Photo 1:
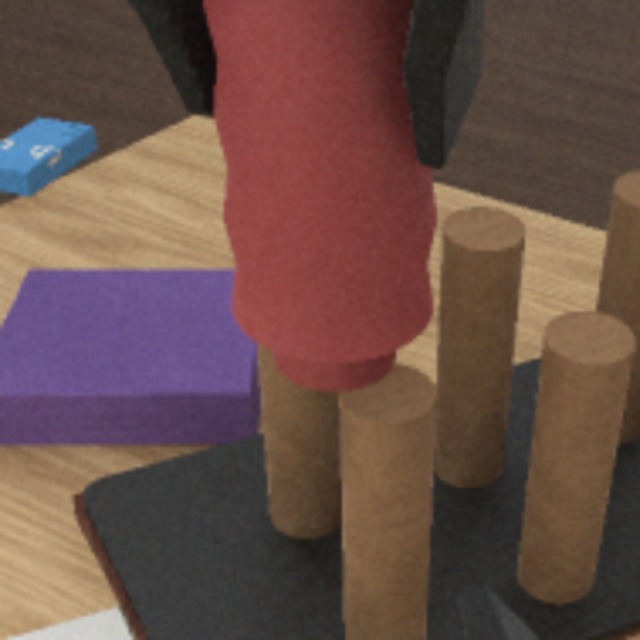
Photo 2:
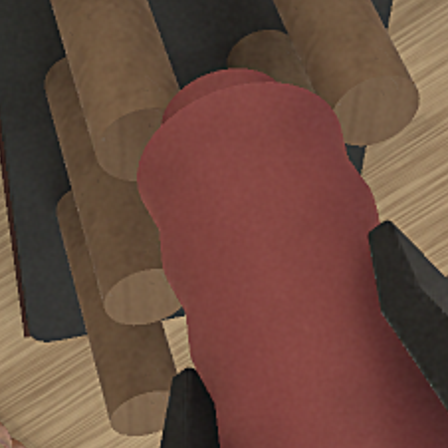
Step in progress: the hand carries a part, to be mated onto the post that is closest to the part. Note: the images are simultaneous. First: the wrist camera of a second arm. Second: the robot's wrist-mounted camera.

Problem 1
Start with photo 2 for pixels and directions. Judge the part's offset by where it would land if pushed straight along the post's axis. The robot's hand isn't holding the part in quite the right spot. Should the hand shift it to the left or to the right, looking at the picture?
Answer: It should shift it to the left.

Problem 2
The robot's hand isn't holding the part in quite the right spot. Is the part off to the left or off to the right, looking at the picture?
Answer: It's off to the right.
